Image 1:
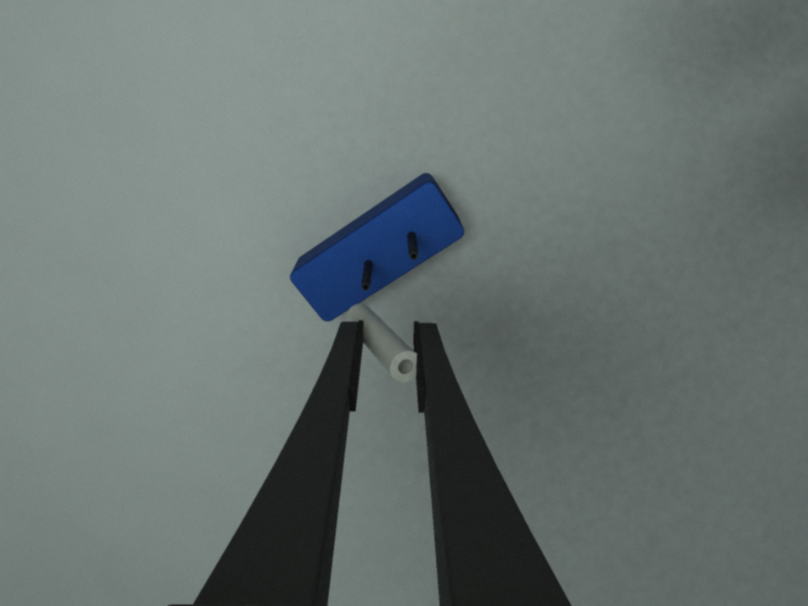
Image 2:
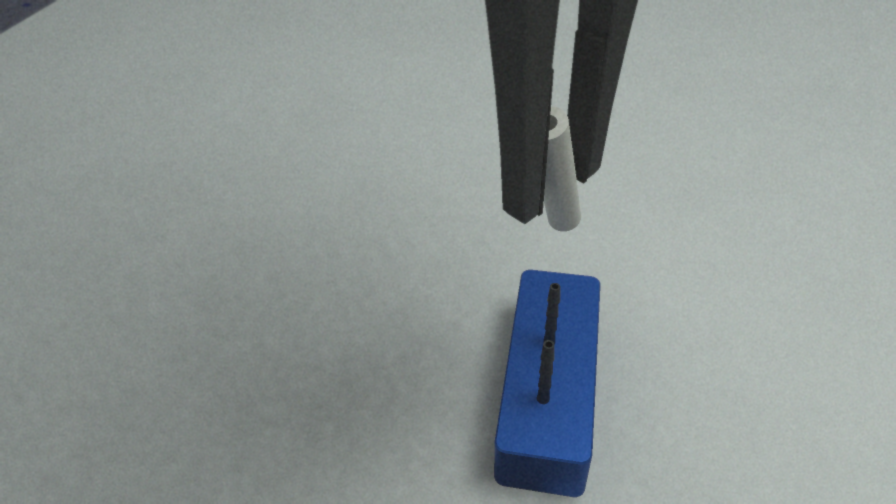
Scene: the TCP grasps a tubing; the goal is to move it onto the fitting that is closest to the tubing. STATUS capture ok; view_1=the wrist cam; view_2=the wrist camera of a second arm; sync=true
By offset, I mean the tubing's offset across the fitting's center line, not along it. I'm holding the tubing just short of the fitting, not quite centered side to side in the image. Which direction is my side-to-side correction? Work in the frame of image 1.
Rightward.

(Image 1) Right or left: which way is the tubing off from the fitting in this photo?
It's off to the left.

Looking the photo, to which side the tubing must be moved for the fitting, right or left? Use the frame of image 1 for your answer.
Right

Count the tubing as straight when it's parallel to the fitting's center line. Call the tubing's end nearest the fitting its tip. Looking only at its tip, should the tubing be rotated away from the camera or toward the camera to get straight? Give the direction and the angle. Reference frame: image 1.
Toward the camera, 7°

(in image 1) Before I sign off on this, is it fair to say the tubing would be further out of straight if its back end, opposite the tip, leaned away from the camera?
No

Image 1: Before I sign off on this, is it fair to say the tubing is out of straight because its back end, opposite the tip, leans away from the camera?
No

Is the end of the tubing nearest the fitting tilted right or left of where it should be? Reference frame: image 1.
left

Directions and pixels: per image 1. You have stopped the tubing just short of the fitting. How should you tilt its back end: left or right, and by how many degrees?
Left, 20°

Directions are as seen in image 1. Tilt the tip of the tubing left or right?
Right
